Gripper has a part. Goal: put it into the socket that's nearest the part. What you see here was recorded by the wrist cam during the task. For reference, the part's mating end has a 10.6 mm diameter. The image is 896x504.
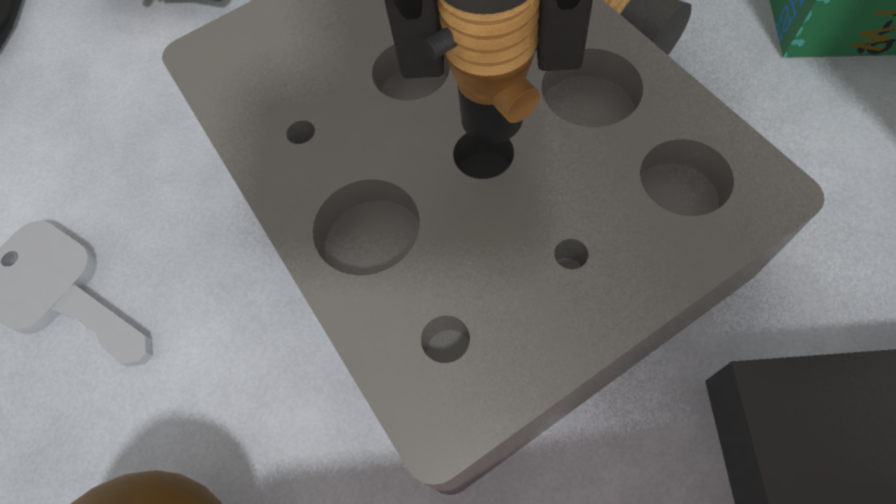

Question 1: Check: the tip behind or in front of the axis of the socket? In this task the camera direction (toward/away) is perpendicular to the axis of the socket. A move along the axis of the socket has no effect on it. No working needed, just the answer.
behind
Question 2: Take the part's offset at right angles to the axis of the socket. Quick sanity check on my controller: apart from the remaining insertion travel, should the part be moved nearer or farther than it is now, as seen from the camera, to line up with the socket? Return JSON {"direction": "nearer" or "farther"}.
{"direction": "nearer"}
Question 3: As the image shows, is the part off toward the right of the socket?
Yes
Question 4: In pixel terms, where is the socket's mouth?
[483, 153]
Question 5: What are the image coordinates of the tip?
[492, 119]
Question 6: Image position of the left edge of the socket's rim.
[453, 154]
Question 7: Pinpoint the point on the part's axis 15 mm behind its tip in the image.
[490, 56]
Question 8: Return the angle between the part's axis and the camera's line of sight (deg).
38
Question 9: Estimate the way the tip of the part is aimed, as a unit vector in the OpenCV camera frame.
[0.08, 0.42, 0.90]
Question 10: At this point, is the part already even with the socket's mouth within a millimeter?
no
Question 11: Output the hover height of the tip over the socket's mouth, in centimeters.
0.8
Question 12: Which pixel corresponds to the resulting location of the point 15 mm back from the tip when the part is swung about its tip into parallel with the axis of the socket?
[490, 56]
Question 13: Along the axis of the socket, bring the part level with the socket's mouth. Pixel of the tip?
[493, 146]
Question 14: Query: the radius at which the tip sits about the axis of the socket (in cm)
0.2
